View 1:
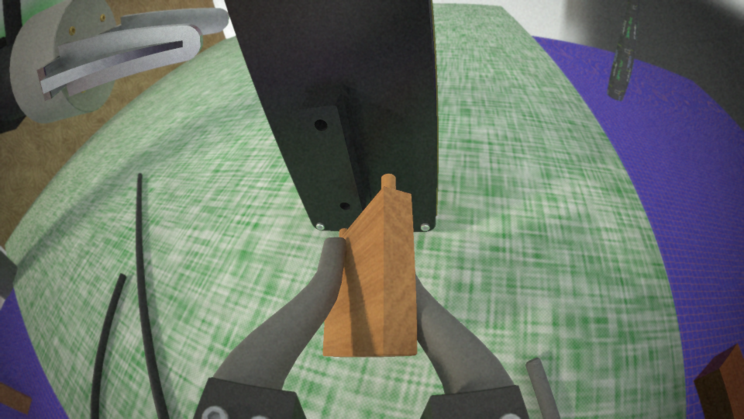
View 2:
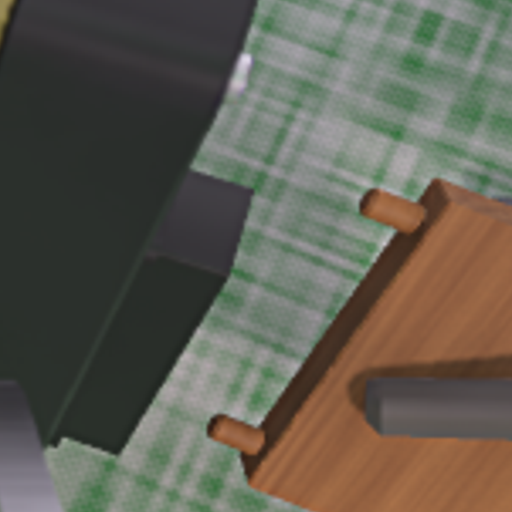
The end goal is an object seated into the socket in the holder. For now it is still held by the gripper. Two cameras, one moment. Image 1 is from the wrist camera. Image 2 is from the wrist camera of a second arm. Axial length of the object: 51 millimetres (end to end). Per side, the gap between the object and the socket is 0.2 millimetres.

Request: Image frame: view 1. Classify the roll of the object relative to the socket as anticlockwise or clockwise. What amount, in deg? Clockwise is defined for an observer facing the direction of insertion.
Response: Clockwise, 33°

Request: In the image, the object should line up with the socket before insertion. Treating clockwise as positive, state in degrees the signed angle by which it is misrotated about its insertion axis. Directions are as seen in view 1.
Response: +33°

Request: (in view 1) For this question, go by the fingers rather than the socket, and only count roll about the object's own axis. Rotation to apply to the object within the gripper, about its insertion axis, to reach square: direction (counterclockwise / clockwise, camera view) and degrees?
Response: counterclockwise, 22°

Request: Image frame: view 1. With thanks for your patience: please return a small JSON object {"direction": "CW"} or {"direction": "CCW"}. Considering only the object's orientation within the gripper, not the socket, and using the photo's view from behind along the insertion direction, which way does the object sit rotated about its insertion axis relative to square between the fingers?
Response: {"direction": "CW"}

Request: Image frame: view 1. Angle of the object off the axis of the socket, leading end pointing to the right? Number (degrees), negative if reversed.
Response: -9

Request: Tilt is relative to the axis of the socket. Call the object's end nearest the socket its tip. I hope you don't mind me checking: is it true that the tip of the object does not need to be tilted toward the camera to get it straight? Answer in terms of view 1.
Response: Yes

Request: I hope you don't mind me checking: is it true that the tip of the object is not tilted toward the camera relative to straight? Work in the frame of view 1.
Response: No

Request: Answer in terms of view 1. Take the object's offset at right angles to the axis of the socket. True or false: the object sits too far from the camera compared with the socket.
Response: True

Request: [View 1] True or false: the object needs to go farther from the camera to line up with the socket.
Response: False
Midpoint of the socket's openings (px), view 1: (334, 170)
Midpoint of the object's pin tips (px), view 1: (363, 207)
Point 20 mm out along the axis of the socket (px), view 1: (321, 208)
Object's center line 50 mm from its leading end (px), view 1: (358, 353)
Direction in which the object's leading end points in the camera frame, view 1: [0.02, -0.88, 0.48]
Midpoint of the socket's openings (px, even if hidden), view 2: (180, 335)
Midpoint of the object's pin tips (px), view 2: (285, 317)
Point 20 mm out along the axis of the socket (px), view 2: (327, 383)
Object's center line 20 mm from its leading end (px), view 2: (413, 367)
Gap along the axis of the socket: 13.9 mm
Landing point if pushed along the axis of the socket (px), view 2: (188, 286)
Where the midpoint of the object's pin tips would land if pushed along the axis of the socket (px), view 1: (368, 181)

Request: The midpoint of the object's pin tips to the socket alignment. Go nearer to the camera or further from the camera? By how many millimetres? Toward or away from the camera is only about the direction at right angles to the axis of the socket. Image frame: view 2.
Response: Nearer, 12.0 mm

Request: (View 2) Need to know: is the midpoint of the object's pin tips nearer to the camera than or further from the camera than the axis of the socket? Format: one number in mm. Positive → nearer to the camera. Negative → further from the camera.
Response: -12.0
